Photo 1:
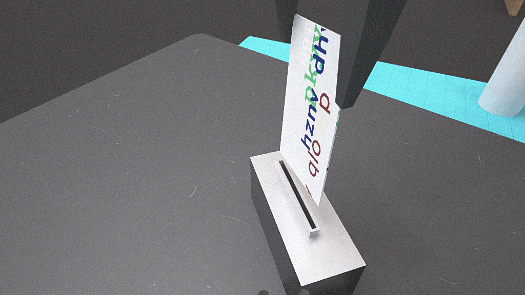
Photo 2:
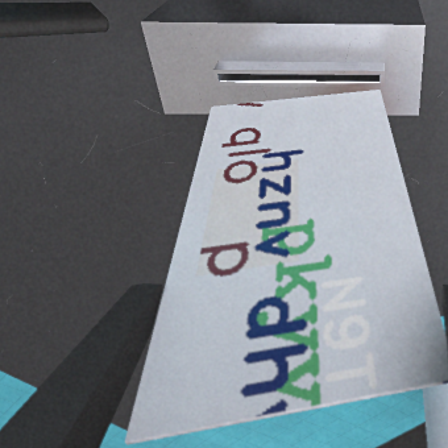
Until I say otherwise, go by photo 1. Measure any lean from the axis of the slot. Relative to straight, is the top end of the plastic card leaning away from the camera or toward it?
It leans 10 degrees away from the camera.

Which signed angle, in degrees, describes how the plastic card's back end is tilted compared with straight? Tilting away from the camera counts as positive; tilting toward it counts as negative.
+10°

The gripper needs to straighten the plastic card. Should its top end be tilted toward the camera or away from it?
toward

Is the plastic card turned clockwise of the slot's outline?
No.

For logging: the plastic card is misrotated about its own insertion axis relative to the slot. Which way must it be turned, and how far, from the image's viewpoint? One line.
clockwise 2 degrees

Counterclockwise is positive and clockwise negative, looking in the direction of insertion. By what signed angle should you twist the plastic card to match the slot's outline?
-2°

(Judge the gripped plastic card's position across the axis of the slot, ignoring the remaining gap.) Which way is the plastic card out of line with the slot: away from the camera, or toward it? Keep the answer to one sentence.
It is out of line away from the camera.

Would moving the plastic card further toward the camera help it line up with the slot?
Yes

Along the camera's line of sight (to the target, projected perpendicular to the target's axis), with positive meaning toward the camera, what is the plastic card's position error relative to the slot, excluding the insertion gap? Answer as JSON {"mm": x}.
{"mm": -1}
